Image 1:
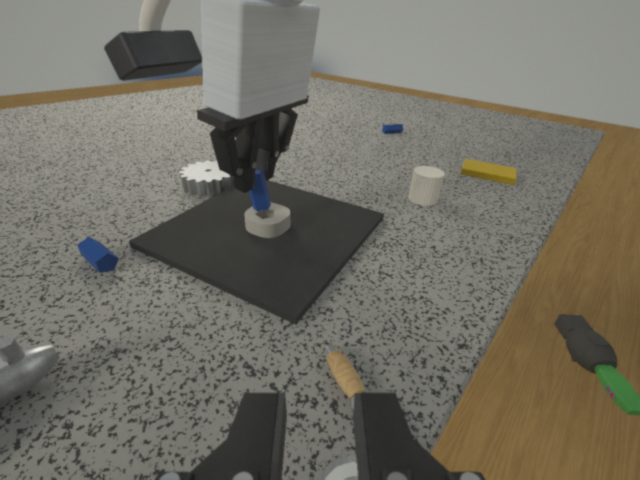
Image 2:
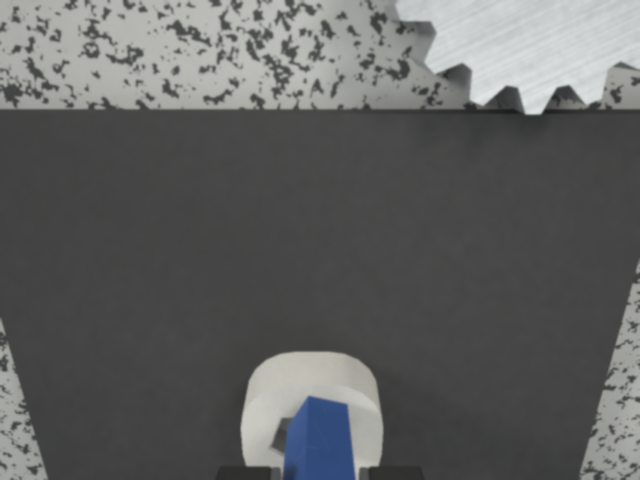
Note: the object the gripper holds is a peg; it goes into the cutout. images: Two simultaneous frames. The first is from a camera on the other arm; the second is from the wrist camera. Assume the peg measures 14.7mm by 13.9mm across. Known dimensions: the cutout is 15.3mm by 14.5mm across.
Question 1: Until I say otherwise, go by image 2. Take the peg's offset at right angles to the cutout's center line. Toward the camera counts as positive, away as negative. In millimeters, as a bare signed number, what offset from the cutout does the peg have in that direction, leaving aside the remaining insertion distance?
6.5
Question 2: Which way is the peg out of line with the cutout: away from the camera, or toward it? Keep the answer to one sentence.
It is out of line toward the camera.
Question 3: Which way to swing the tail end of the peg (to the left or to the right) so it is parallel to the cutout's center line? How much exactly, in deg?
Right, 0.1°
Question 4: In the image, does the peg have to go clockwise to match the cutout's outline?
No.
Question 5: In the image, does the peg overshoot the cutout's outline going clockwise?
Yes.
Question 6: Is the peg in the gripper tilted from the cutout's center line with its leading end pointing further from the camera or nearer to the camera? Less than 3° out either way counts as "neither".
Further
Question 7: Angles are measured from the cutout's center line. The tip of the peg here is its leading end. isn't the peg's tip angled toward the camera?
no
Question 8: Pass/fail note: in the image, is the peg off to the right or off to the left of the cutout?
Off to the right
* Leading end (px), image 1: (262, 207)
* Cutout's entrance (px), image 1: (265, 213)
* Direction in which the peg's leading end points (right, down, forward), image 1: [0.14, 0.88, 0.46]
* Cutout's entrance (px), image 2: (303, 440)
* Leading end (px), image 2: (321, 424)
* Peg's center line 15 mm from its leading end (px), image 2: (322, 466)
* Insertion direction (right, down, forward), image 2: [0.00, -0.40, 0.92]
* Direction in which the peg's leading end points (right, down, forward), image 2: [0.00, -0.19, 0.98]
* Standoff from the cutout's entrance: 1.7 mm
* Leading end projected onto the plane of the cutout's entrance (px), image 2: (321, 419)
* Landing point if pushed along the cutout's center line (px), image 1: (262, 209)
